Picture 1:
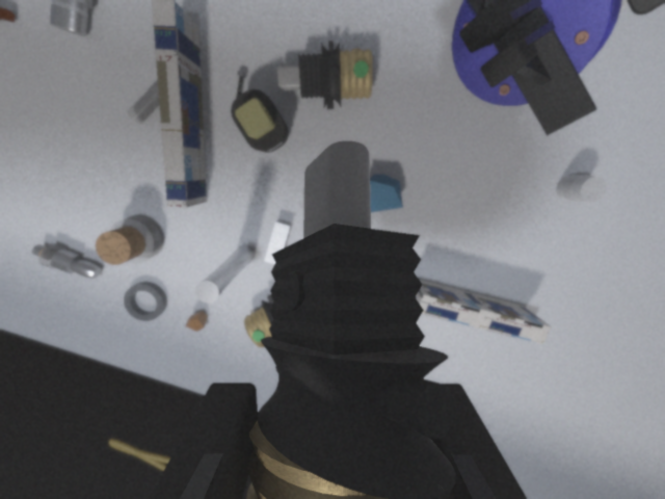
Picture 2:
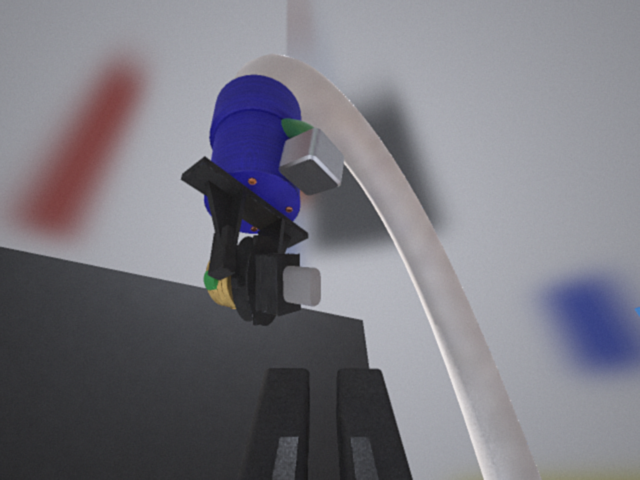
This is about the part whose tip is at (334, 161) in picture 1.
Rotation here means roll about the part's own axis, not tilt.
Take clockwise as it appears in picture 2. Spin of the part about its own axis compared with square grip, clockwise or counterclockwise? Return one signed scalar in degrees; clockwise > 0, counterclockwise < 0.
-28

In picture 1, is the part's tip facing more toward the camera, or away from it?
Away
